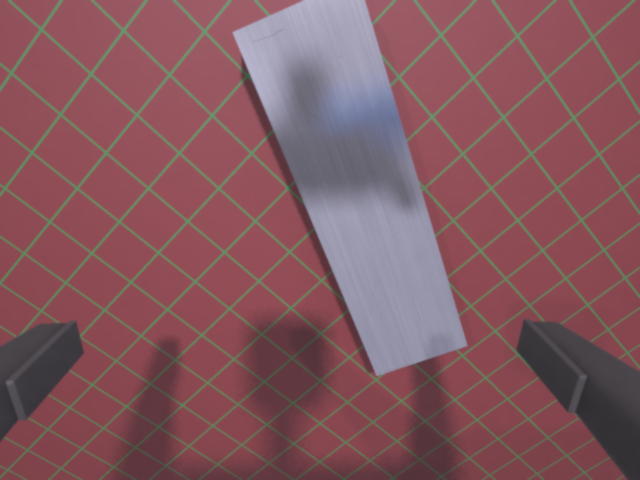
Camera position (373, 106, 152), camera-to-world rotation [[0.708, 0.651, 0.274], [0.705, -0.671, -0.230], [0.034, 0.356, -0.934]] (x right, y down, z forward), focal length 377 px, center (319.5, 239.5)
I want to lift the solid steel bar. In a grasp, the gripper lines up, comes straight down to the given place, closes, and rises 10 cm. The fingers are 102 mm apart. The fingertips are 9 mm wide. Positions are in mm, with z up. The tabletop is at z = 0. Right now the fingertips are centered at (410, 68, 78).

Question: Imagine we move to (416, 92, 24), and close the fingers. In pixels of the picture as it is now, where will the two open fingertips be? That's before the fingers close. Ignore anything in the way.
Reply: (221, 214) and (505, 216)

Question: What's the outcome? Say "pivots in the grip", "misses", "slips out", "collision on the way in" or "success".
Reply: misses
